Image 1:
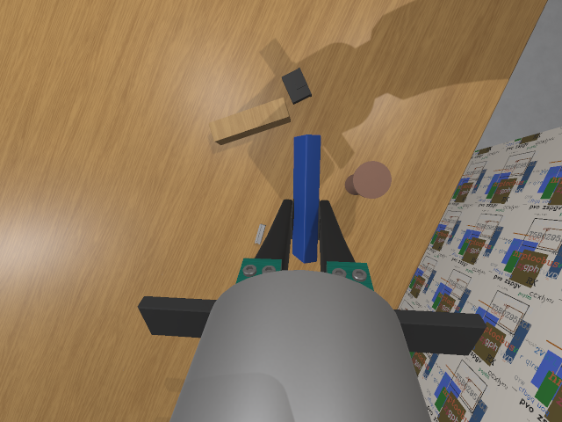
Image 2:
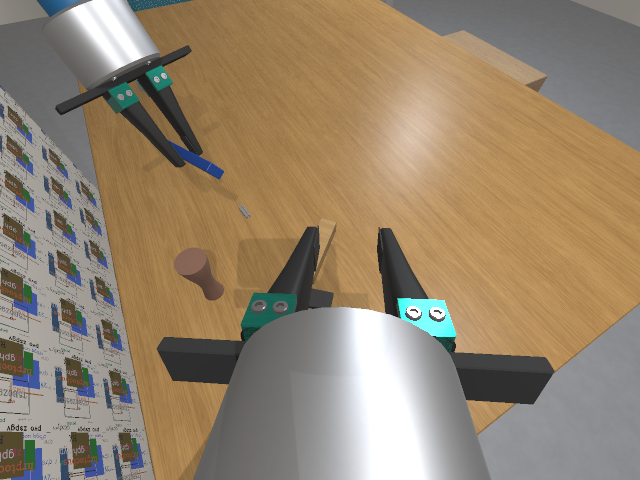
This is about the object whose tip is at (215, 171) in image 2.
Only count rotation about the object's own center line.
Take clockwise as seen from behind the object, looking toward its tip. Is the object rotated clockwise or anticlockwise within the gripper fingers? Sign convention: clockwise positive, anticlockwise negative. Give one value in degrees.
27.0
